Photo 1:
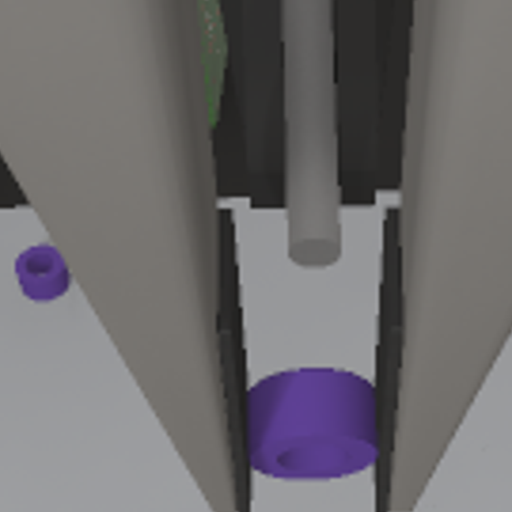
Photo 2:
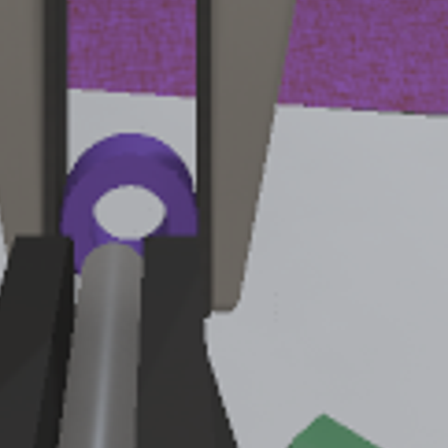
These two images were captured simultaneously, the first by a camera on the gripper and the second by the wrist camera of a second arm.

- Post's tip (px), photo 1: [314, 253]
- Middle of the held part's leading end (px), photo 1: [310, 393]
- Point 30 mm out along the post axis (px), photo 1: [321, 475]
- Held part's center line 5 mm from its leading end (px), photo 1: [312, 431]
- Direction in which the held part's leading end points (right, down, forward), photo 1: [-0.05, -0.97, 0.23]
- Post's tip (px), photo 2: [114, 275]
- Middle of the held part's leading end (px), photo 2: [129, 226]
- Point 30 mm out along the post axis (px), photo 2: [123, 155]
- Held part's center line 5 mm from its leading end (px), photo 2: [129, 211]
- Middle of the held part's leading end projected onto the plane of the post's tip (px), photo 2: [124, 306]
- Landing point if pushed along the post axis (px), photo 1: [306, 267]
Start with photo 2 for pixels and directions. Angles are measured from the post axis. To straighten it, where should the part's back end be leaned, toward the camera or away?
It should be leaned toward the camera.
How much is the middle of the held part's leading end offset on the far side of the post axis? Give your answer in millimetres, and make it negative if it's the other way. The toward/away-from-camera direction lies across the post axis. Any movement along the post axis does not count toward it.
3
